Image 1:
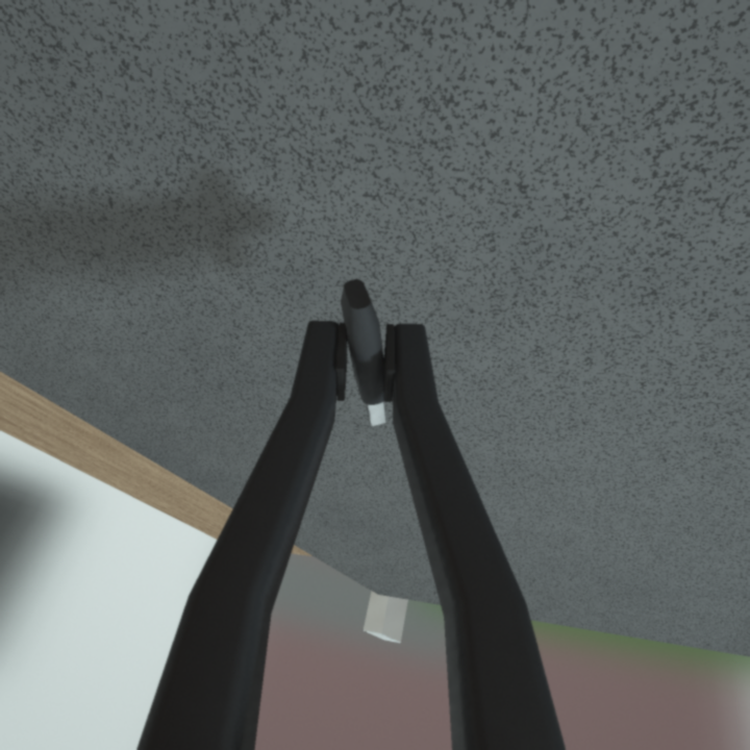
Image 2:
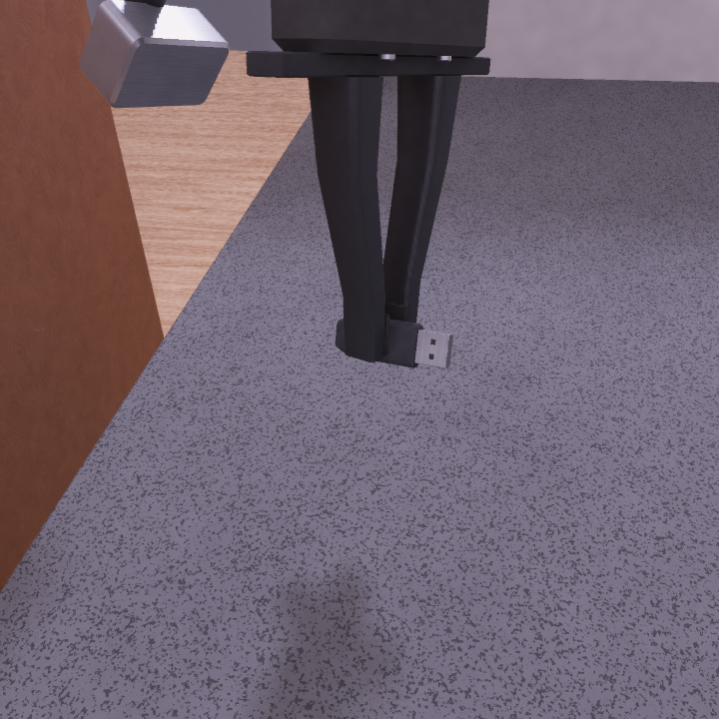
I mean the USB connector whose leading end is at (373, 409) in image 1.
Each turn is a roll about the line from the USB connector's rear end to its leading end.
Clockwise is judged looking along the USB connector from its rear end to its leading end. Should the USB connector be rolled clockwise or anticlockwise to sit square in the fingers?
Clockwise
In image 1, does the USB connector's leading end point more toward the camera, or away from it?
Away
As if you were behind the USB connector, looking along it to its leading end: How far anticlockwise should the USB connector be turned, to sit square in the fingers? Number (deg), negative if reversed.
-15
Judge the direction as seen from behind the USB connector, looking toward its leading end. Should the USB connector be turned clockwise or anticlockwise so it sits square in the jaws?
Clockwise
